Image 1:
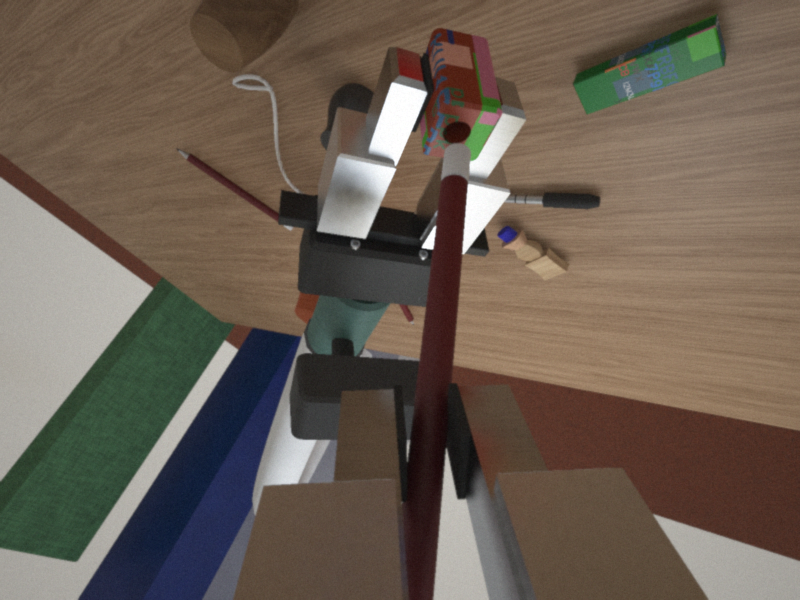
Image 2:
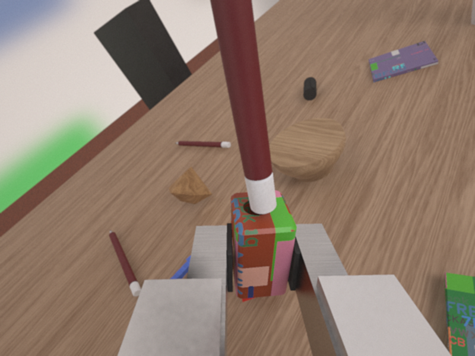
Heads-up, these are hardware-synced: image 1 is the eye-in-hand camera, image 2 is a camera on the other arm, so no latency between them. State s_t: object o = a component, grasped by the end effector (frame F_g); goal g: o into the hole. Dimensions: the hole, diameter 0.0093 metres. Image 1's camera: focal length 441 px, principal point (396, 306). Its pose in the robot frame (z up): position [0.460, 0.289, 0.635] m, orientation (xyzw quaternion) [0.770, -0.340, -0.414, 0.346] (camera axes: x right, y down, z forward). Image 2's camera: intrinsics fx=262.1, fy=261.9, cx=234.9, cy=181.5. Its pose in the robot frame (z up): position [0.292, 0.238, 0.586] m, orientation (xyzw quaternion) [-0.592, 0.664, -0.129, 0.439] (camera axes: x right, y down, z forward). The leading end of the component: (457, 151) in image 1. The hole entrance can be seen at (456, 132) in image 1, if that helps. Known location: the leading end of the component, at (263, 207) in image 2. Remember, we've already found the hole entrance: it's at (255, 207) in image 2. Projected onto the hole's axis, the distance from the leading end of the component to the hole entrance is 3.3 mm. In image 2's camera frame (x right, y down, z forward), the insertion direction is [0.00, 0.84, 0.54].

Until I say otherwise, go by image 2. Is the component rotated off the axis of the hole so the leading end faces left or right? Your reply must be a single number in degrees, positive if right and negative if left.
10
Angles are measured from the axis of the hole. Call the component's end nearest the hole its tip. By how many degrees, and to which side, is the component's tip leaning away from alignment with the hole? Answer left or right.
10 degrees, right
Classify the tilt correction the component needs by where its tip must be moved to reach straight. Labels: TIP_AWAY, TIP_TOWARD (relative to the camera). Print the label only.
TIP_TOWARD
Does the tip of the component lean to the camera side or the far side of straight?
It leans to the far side, by 4°.
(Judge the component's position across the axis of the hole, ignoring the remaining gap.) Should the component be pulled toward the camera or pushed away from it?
pushed
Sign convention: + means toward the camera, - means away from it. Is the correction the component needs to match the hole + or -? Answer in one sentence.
The correction is -.
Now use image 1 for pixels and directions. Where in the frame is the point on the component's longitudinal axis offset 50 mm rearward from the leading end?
(444, 280)
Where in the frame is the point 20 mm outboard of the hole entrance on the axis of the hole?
(463, 180)
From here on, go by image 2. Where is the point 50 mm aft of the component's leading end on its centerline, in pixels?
(238, 46)
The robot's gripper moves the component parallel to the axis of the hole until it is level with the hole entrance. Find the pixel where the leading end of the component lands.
(263, 214)
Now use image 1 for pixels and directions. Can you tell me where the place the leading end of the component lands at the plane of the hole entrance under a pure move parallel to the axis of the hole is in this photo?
(456, 143)
